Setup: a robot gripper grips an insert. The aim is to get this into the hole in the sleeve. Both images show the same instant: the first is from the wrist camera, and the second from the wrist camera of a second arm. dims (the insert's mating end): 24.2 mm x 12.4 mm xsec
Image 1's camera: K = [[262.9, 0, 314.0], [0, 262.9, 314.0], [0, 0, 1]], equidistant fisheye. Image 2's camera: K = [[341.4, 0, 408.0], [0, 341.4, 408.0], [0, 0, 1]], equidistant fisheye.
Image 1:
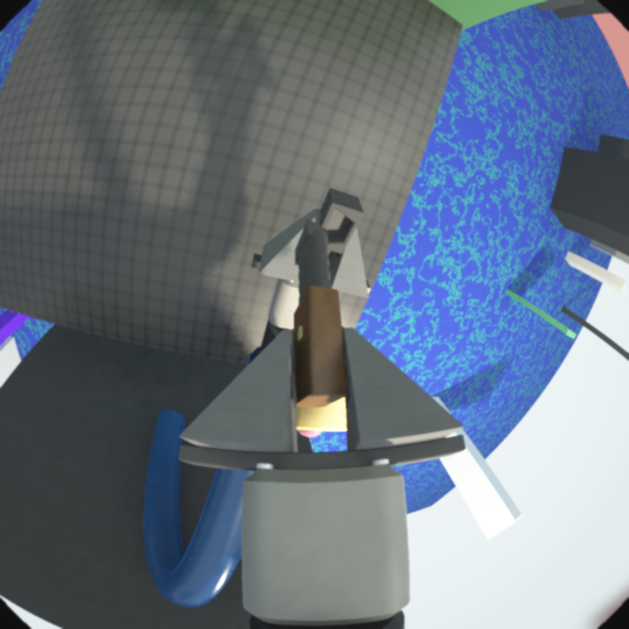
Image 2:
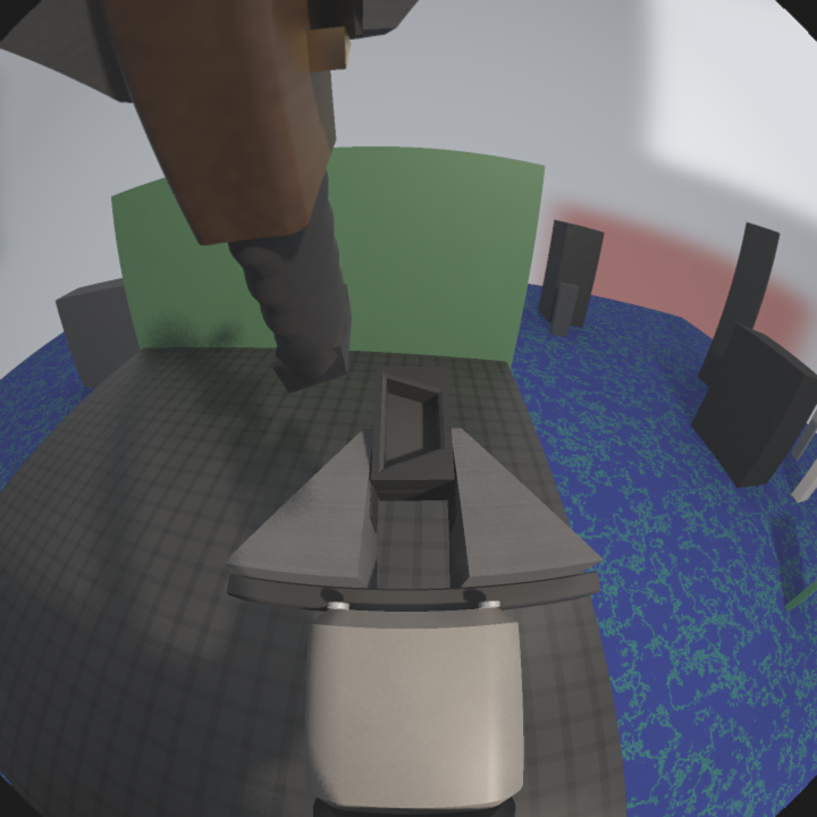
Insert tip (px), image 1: (311, 236)
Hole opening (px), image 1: (337, 230)
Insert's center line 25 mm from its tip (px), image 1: (313, 271)
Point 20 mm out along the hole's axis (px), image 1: (340, 248)
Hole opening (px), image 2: (412, 418)
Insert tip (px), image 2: (323, 346)
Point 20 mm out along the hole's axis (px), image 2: (411, 376)
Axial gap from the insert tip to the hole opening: 24.2 mm
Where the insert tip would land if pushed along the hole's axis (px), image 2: (341, 400)
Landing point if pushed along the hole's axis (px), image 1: (311, 214)
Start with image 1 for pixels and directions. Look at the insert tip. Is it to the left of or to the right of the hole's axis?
Left
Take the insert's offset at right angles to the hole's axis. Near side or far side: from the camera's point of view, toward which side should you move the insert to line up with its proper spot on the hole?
Far side
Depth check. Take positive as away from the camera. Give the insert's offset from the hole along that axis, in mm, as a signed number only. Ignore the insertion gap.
-13.9
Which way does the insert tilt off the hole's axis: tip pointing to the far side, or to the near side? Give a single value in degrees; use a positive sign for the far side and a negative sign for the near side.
-8.4
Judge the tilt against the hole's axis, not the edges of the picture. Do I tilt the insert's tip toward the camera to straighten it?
No.
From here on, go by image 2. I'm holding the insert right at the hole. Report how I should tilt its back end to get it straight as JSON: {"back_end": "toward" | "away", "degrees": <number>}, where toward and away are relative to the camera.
{"back_end": "away", "degrees": 8.2}
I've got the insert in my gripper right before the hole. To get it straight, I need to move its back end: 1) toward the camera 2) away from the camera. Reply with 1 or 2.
2
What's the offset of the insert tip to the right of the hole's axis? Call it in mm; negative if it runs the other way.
-18.3
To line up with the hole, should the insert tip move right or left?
Right
